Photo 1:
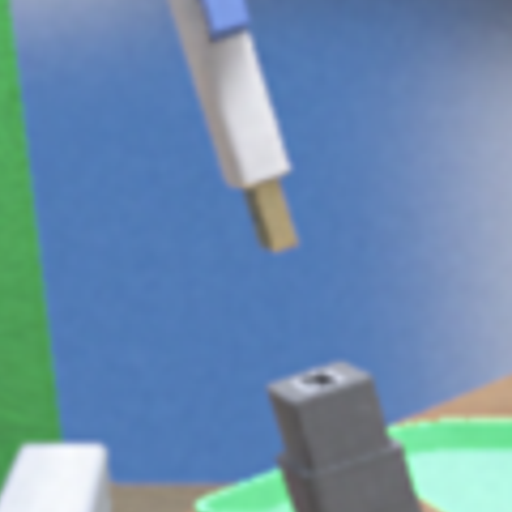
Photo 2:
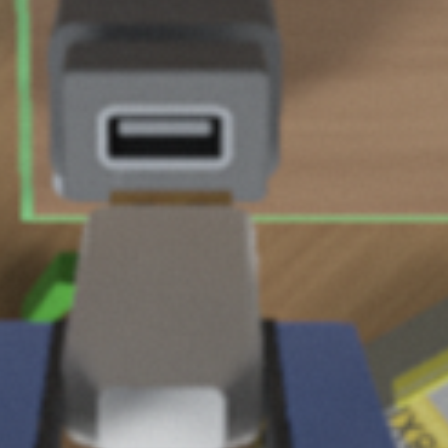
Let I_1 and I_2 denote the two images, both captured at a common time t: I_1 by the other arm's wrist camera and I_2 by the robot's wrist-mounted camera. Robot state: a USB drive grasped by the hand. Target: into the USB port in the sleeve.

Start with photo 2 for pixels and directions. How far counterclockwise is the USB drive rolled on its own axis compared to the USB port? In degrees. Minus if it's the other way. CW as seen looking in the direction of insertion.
0
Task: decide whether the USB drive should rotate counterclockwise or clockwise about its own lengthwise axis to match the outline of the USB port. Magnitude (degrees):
0°
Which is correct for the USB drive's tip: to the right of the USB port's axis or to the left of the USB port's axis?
Right
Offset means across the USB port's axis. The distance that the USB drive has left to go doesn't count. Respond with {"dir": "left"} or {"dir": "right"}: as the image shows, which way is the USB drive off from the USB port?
{"dir": "right"}
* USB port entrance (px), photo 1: (317, 380)
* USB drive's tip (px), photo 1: (279, 246)
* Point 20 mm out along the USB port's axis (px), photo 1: (285, 271)
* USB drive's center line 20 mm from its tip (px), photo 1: (244, 134)
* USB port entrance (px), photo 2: (165, 137)
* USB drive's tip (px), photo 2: (171, 211)
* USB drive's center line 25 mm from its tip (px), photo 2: (167, 297)
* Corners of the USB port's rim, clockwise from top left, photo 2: (105, 114), (224, 114), (223, 160), (106, 160)
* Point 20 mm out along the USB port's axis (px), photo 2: (164, 195)
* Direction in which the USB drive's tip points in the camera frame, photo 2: [0.02, -0.30, 0.96]
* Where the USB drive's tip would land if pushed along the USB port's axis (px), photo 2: (171, 139)
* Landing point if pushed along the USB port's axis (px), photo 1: (317, 379)
